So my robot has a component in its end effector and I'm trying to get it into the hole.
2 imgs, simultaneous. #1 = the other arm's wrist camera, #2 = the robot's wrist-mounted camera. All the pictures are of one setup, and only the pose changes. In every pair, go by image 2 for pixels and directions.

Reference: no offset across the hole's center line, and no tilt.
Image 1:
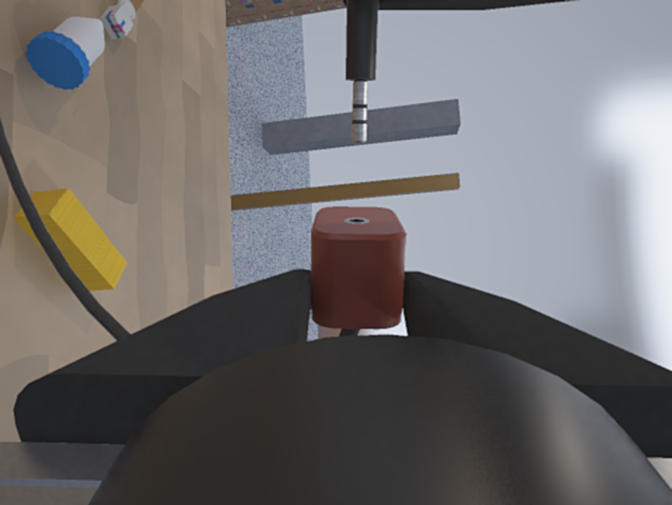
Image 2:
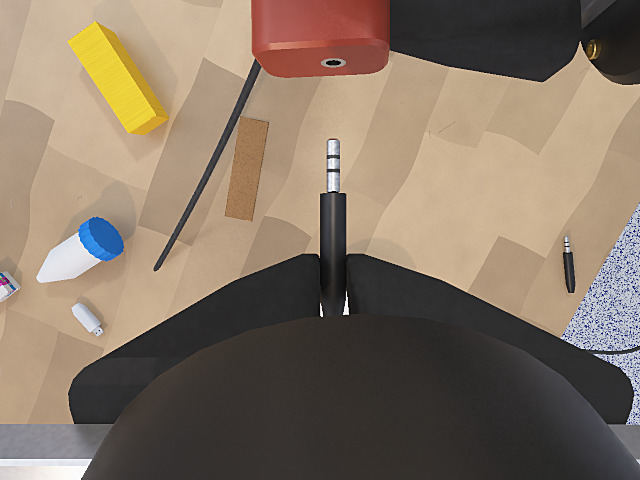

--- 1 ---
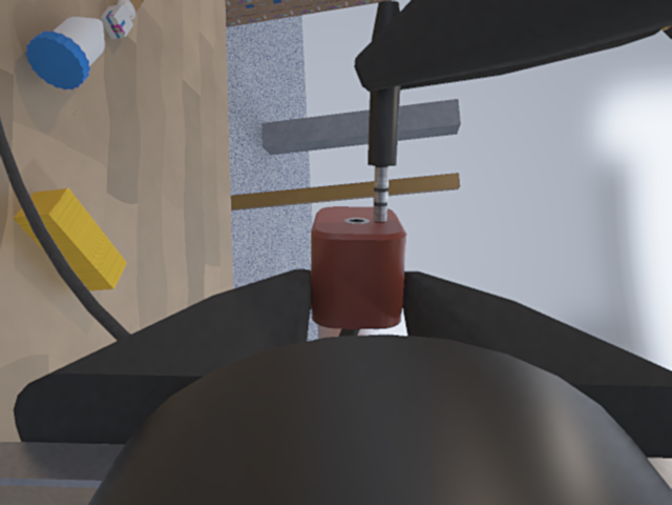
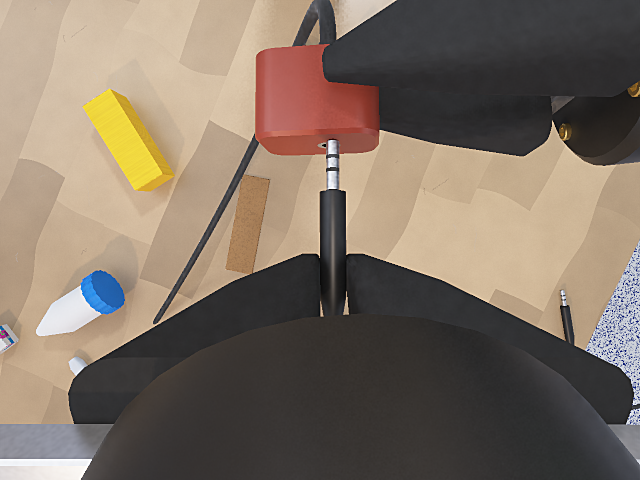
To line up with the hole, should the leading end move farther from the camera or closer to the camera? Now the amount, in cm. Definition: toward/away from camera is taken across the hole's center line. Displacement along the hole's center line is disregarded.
0.57 cm farther

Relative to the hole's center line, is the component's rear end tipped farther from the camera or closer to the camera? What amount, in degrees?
0 degrees

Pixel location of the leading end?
(332, 140)

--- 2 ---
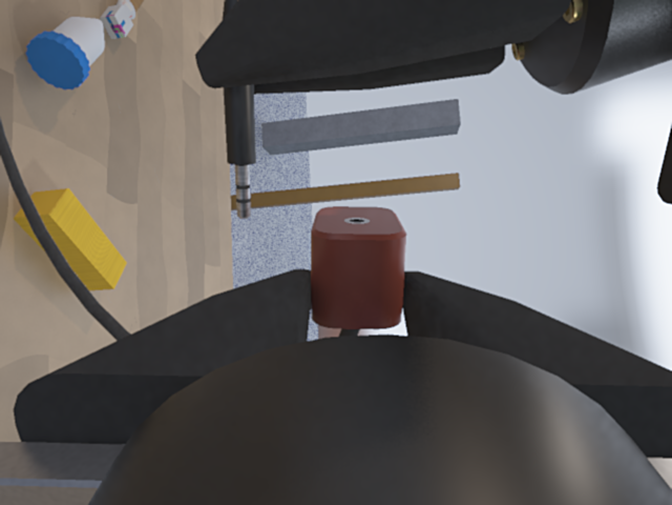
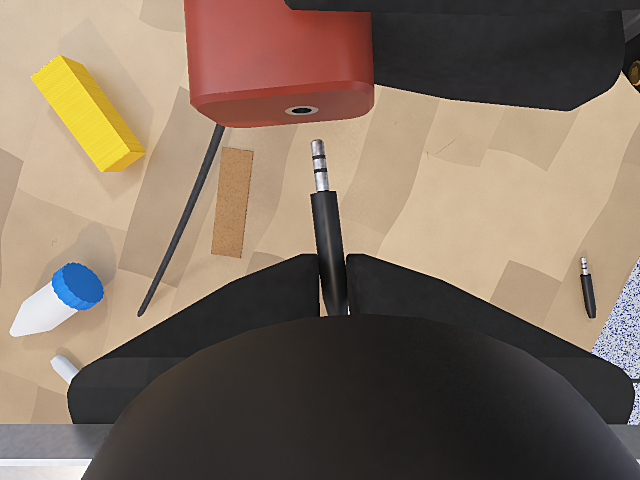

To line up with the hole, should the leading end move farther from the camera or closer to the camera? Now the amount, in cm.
2.88 cm closer

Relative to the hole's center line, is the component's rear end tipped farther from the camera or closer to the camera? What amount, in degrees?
2 degrees closer

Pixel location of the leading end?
(316, 140)

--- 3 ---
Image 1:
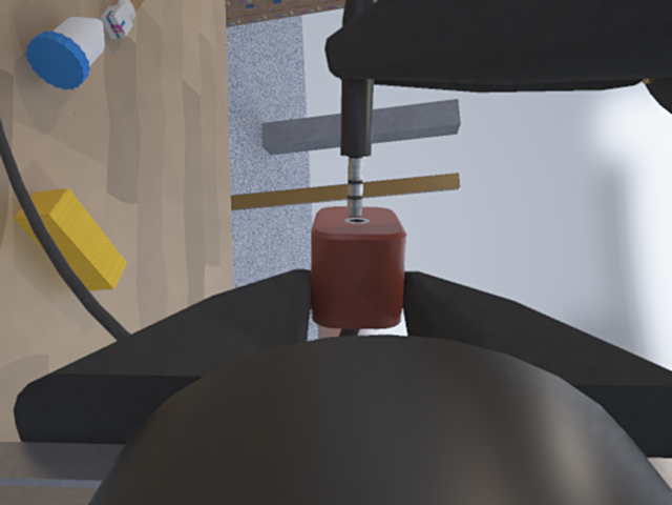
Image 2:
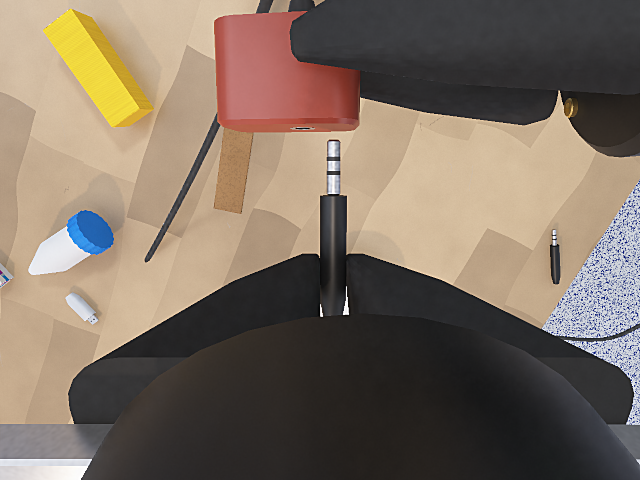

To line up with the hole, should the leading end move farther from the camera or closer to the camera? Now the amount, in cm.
0.01 cm farther

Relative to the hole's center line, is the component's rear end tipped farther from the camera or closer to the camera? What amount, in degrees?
0 degrees

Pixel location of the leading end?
(333, 139)
